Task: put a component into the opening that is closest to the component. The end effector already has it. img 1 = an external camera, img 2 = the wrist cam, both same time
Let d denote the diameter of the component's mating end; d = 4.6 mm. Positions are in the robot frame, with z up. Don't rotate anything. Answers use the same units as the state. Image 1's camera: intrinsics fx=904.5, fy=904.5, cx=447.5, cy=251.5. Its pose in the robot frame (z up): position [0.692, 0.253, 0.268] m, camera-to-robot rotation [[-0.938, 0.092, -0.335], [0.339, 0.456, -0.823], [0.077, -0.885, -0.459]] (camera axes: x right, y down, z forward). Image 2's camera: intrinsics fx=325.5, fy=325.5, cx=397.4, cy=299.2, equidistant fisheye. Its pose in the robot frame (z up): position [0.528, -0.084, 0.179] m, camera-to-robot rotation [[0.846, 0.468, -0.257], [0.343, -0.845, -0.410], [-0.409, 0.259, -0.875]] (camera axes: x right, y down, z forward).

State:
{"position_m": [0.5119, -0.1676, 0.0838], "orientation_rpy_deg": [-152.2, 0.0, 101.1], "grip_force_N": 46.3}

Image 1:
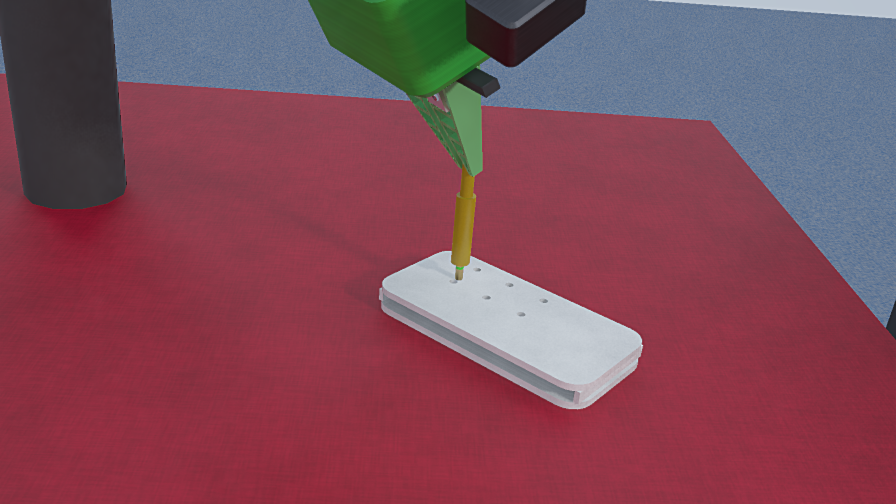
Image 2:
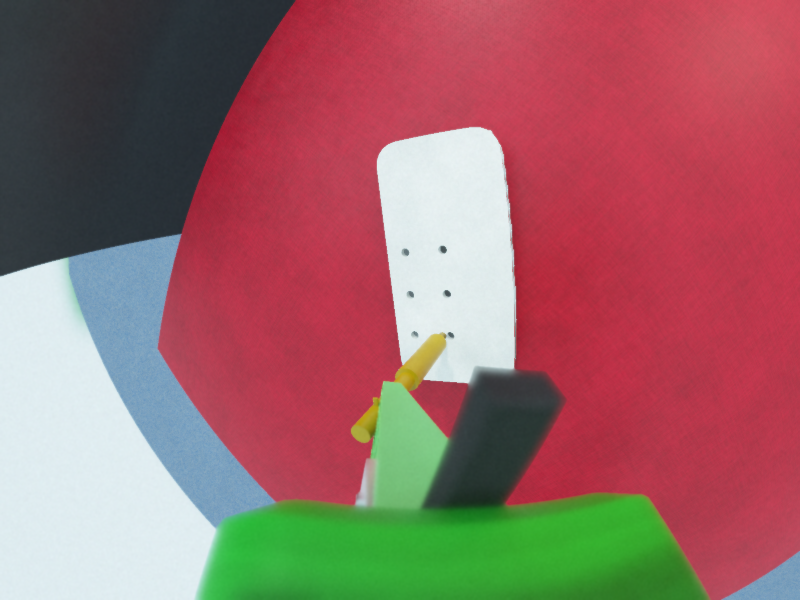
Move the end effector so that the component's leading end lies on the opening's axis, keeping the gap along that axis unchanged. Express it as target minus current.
[0.0039, 0.0020, 0.0000]
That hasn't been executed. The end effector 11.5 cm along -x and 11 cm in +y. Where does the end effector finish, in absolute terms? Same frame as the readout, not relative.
[0.3969, -0.0576, 0.0838]
